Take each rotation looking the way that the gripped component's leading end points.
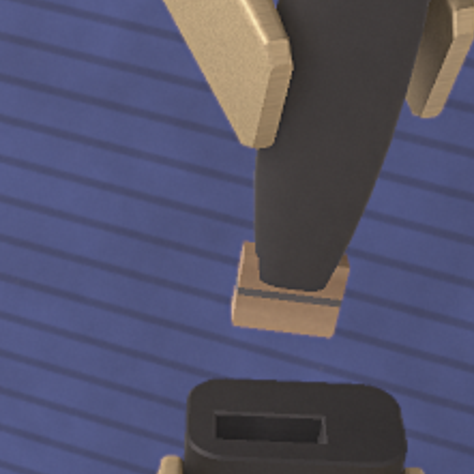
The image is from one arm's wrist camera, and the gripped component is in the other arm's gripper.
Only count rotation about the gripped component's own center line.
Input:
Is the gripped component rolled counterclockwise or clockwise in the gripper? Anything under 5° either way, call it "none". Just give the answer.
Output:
clockwise
